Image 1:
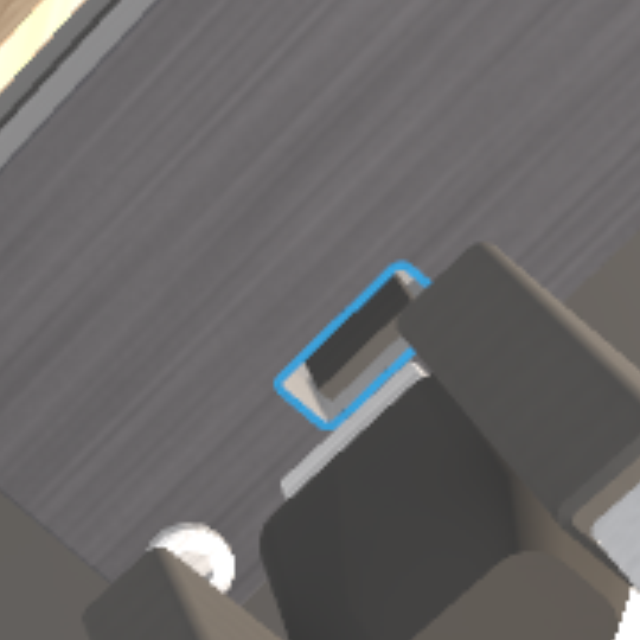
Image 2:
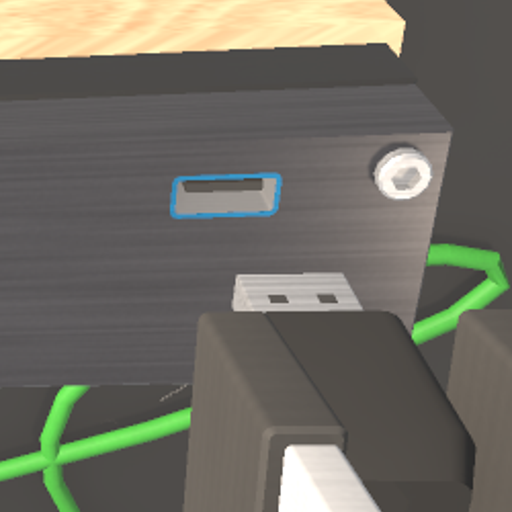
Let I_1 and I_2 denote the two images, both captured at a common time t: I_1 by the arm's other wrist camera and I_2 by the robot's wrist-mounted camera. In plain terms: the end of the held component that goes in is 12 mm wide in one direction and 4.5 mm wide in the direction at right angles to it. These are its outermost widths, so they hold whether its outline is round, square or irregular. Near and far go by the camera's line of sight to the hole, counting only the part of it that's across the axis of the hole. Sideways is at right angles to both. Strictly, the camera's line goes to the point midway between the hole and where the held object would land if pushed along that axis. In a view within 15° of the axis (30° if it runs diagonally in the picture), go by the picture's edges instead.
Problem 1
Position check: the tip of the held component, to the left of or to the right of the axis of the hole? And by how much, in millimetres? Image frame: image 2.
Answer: 1.6 mm right
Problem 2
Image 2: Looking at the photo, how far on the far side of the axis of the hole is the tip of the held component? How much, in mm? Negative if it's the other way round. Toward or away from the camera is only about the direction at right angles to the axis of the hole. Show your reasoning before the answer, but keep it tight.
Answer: Image 2: tip at (286, 289), hole at (225, 195)
Image 1: tip at (368, 442), hole at (363, 346)
Let g be the gap along the axis, d the offset away from image 2's camera, and s the offset to the right in image 2
s ≈ 1.6 mm
In image 2 it looks 12.8 mm out along the axis: 0.5 g + 0.86 d - 0.01 s = 12.8
In image 1 it looks 5.9 mm out along the axis: 0.3 g - 0.67 d + 0.68 s = 5.9
Solving: g = 21.5 mm, d = 2.4 mm
So: +2.4
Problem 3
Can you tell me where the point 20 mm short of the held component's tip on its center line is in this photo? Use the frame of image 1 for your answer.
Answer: (421, 540)
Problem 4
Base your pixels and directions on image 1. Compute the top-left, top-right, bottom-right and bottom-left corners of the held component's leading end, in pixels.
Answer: (277, 482), (410, 358), (460, 402), (327, 525)
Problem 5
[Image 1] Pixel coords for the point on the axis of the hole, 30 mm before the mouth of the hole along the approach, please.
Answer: (437, 470)
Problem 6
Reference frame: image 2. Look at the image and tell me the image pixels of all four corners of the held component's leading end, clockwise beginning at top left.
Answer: (236, 273), (343, 272), (337, 305), (231, 306)
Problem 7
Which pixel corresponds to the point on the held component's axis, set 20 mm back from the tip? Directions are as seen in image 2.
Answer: (334, 389)
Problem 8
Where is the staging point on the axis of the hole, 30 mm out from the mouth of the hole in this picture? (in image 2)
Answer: (284, 319)
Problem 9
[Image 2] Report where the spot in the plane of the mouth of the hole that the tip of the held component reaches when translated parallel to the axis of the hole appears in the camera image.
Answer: (244, 205)
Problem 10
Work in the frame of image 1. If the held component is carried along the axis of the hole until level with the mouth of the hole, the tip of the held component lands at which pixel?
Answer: (324, 358)
